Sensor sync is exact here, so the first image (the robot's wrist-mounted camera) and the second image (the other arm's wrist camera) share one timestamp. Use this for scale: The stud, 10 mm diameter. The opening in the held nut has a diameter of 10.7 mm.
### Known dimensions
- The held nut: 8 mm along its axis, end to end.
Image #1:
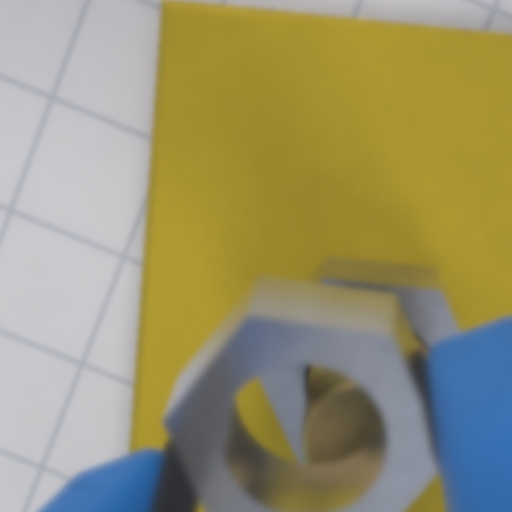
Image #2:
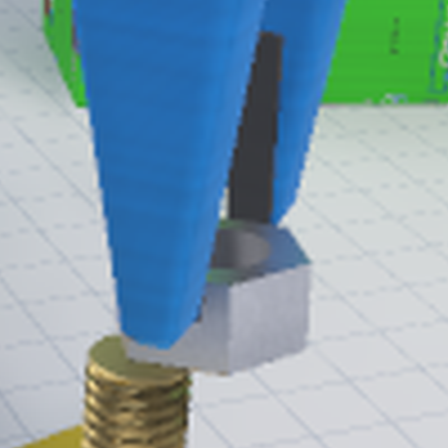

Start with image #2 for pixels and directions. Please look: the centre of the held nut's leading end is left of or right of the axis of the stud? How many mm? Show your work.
Leading end at (208, 336), stud at (140, 354)
Gap along the axis ≈ 2.4 mm
Pushed straight on, it lands at (206, 359)
Its miss has a component of 66.4 px right
Scale that way ≈ 11.04 px/mm
Offset = 66.4 / 11.04 = 6.0 mm
So: right, 6.0 mm
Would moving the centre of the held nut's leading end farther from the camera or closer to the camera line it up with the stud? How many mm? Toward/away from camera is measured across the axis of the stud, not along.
0.0 mm
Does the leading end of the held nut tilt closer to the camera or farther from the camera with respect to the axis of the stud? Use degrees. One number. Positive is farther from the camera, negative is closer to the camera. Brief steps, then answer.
If it were straight, the held nut would be seen about 62° from end-on
It's seen about 67° from end-on
Its rear end leans 67 - 62 = 5° farther from the camera, so its leading end points closer to the camera
So: -5
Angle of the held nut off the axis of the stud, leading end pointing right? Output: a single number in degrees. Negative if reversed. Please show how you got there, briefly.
Leading end at (208, 336)
10 mm back along its center line: (211, 231)
If it were straight, that would be at (216, 235)
The difference has a component of 5.3 px left
At about 11.38 px/mm, that's 5.3 / 11.38 = 0.5 mm
Its rear end leans asin(0.5 / 10) = 3° that way, so its leading end points right
So: 3
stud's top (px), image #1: (370, 446)
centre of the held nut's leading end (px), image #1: (312, 393)
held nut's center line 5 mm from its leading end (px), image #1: (308, 421)
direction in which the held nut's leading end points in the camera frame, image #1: [0.07, -0.36, 0.93]
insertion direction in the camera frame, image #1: [0.04, -0.28, 0.96]
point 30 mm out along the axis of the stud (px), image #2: (161, 38)
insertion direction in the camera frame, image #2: [-0.07, 0.90, 0.43]
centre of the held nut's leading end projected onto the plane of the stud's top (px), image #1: (314, 383)
